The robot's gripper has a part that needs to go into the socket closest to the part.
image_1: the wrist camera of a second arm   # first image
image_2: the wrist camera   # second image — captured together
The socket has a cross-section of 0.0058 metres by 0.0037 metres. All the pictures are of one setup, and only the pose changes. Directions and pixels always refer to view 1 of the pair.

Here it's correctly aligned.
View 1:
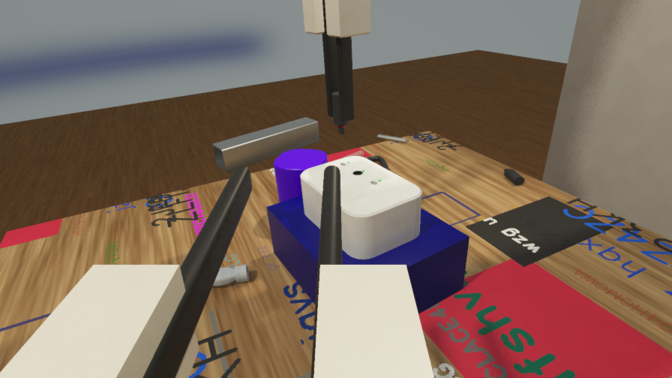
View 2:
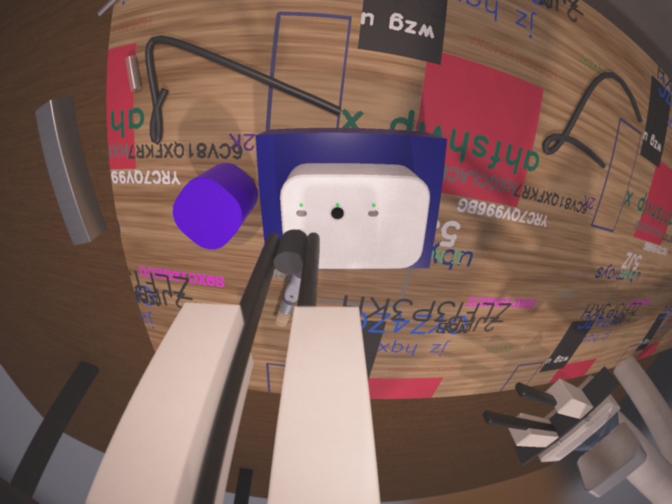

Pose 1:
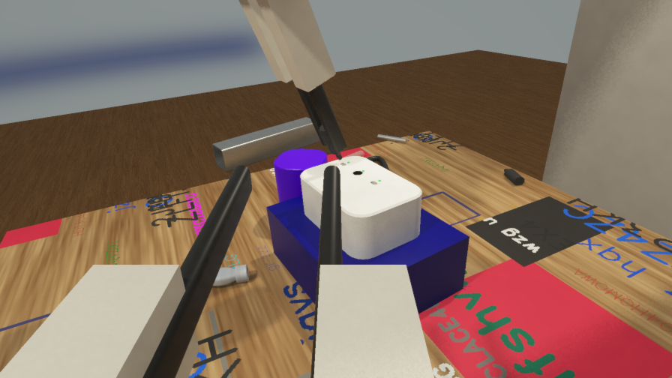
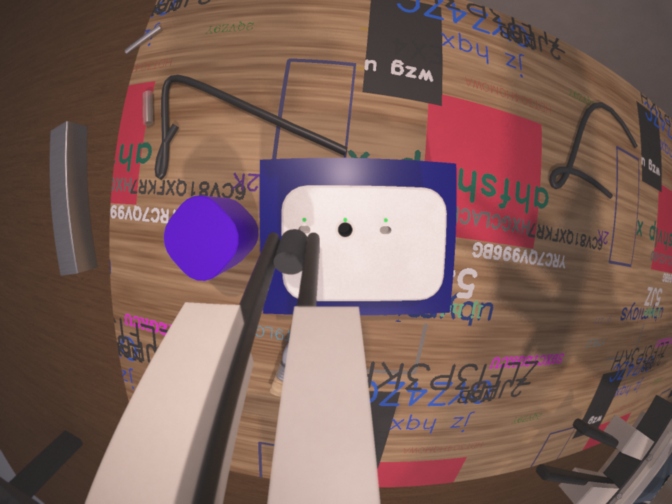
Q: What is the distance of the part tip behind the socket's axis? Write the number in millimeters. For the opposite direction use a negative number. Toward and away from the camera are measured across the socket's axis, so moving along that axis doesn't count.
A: 2

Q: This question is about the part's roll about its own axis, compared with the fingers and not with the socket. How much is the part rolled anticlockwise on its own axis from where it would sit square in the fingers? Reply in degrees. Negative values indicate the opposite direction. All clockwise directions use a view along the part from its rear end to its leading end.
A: -8

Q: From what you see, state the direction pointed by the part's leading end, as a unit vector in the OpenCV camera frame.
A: [0.34, 0.72, 0.60]

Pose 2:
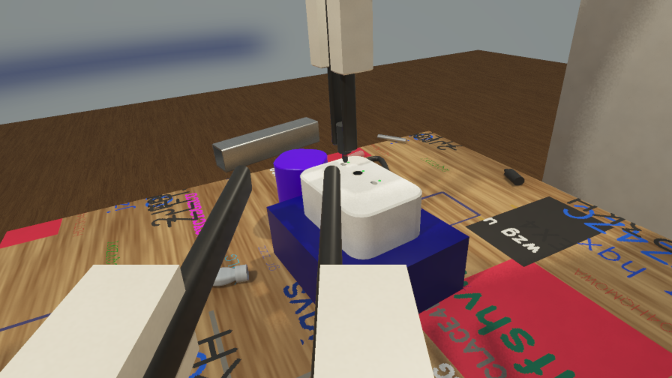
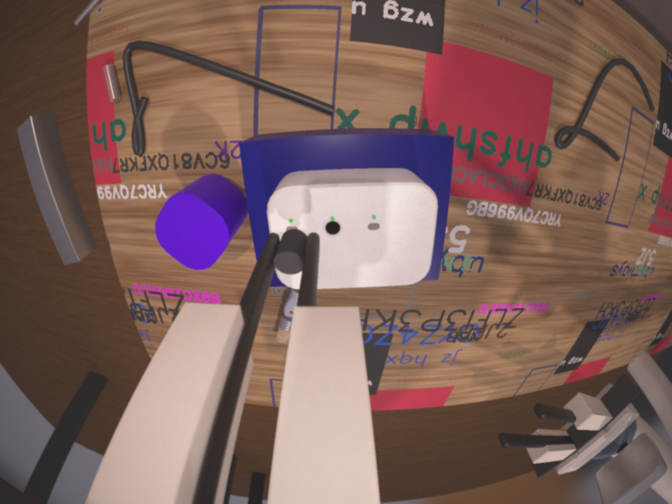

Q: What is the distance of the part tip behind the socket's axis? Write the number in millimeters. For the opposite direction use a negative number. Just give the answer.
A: -2

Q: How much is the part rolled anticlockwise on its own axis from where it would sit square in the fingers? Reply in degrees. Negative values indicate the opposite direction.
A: -11

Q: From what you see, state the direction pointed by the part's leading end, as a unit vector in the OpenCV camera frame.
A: [0.06, 0.88, 0.47]

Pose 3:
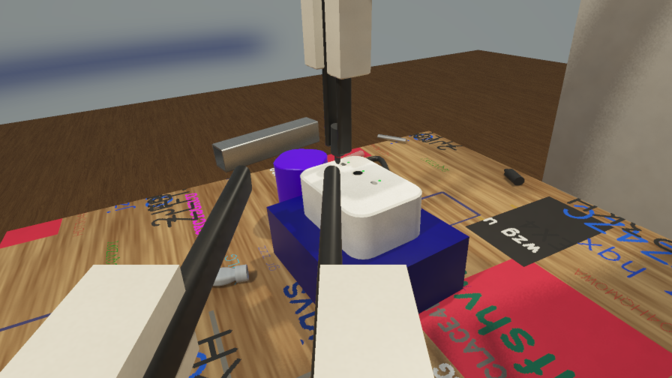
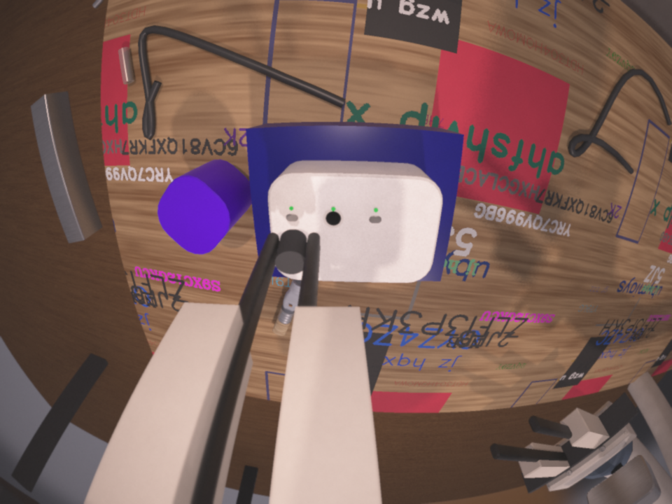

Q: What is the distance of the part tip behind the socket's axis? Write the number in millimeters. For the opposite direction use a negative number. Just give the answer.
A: -4

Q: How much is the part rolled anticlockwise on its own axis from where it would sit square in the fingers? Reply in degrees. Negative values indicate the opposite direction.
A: -6

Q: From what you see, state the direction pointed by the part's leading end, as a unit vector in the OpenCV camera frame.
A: [-0.01, 0.83, 0.55]

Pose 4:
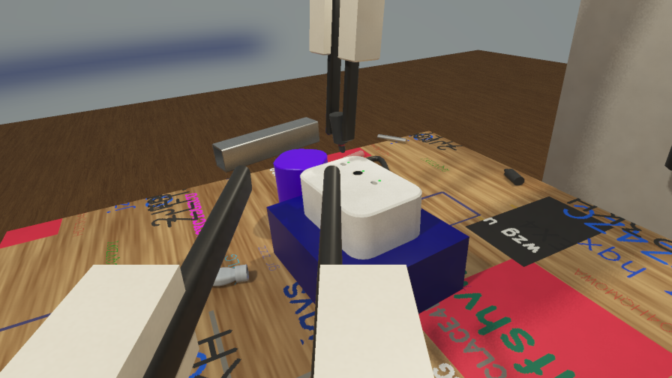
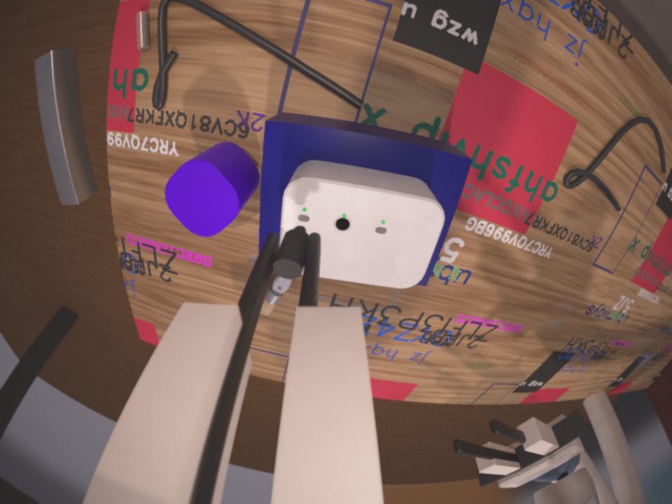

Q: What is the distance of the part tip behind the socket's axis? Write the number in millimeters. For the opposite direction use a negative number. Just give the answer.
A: 0

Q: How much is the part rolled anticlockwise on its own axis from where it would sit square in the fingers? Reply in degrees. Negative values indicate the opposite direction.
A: -5

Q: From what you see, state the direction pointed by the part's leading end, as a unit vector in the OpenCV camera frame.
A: [0.15, 0.87, 0.48]
